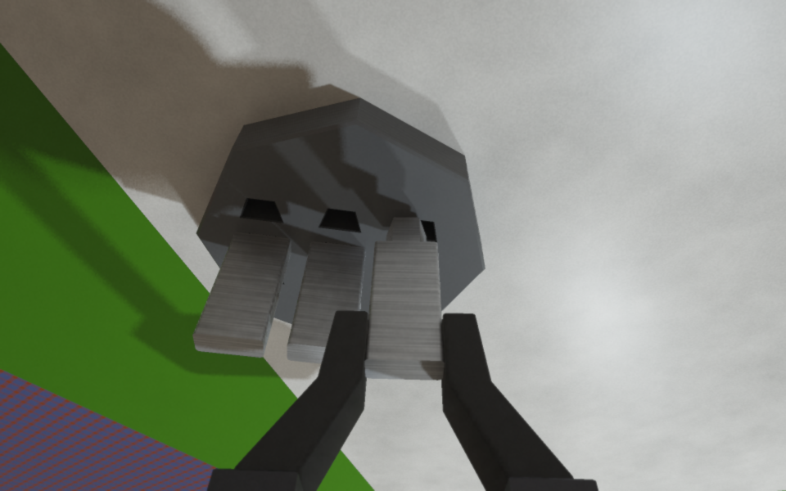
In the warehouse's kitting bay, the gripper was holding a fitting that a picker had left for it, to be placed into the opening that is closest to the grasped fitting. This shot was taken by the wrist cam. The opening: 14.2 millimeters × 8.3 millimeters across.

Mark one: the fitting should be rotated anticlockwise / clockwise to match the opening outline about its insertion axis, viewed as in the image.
clockwise
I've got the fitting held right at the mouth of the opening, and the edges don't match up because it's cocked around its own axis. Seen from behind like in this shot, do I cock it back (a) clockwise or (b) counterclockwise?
a
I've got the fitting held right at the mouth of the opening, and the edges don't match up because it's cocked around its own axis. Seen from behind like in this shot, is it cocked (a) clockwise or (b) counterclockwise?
b
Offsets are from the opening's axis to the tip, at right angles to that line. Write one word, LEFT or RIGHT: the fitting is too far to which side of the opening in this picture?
LEFT
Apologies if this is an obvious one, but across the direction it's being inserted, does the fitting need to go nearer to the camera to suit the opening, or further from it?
further
